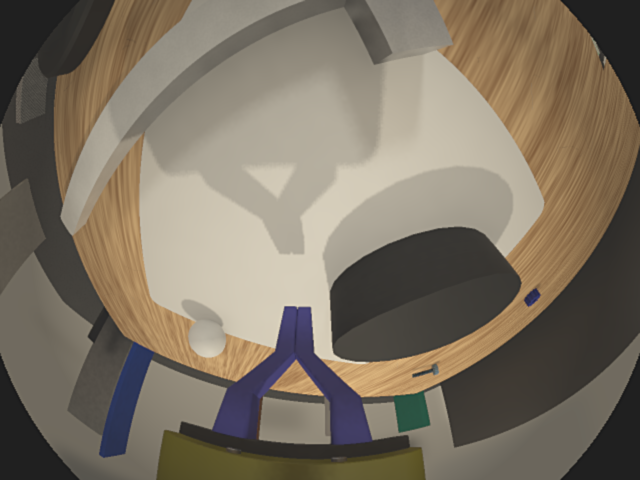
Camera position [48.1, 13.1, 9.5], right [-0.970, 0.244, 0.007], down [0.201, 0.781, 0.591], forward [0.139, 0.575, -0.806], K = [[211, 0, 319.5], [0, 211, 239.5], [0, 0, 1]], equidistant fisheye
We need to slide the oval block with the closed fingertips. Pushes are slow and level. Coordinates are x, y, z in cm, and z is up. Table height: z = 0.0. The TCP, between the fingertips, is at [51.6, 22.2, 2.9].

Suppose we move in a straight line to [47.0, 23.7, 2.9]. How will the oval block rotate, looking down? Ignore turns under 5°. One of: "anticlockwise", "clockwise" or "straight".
straight

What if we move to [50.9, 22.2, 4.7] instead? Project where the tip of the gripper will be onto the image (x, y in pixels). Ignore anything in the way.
[308, 340]

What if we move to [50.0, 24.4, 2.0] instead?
[332, 315]

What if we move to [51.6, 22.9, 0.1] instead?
[303, 282]

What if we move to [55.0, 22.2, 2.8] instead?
[244, 315]
